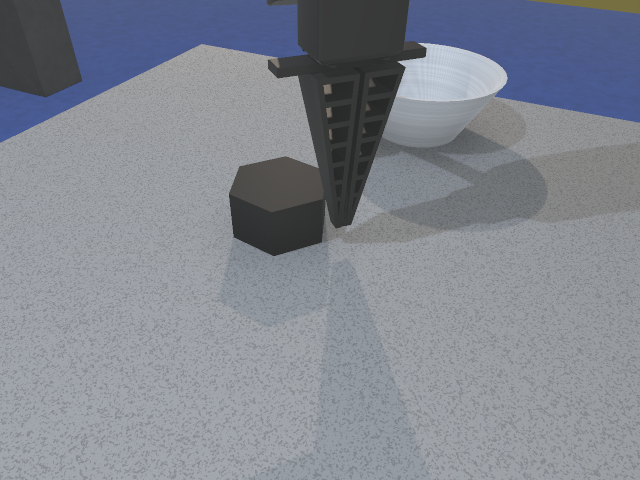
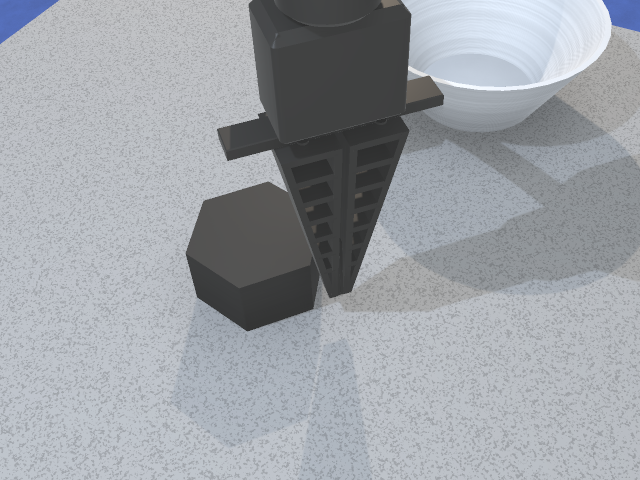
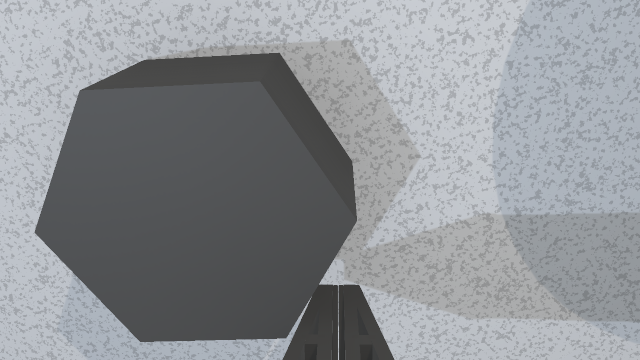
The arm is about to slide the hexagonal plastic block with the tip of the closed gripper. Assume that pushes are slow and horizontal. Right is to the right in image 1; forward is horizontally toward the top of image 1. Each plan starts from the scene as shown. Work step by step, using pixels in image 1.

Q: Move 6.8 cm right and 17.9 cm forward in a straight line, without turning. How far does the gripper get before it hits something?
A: Path of the gripper's tip: (340, 223) to (402, 117)
Height above the table: 1.6 cm to 1.6 cm
After 11.5 cm, a finger hits the bowl at (396, 96).
Answer: About 11.5 cm

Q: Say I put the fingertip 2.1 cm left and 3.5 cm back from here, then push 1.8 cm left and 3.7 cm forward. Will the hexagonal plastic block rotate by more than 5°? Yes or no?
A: Center of mass: (280, 203)
Path: (311, 253) to (288, 220)
Looking along the push, its line passes 0.1 cm left of the center of mass.
That leaves almost no lever to turn it.
Answer: No

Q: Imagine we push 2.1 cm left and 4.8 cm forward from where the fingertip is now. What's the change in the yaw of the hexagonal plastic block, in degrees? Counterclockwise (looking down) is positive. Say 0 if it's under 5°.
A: Center of mass: (280, 203)
Path: (340, 223) to (313, 187)
Looking along the push, its line passes 3.4 cm right of the center of mass.
Pushing on the right turns it counterclockwise.
Answer: 23

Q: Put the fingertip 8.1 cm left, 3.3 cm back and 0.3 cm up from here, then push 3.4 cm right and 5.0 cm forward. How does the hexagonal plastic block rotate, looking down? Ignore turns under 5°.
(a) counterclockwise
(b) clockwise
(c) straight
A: Center of mass: (280, 203)
Path: (223, 247) to (277, 206)
The line of the push goes through the center of mass.
That leaves almost no lever to turn it.
Answer: c

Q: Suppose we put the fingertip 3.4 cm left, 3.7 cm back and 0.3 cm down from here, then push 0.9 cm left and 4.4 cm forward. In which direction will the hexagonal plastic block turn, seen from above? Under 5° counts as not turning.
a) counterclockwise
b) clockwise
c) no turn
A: Center of mass: (280, 203)
Path: (292, 259) to (282, 220)
The line of the push goes through the center of mass.
That leaves almost no lever to turn it.
Answer: c

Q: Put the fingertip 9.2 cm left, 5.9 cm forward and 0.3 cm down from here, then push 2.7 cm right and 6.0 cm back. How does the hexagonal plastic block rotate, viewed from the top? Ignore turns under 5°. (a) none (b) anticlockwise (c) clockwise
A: Center of mass: (280, 203)
Path: (226, 181) to (252, 225)
Looking along the push, its line passes 2.6 cm right of the center of mass.
Pushing on the right turns it counterclockwise.
Answer: b
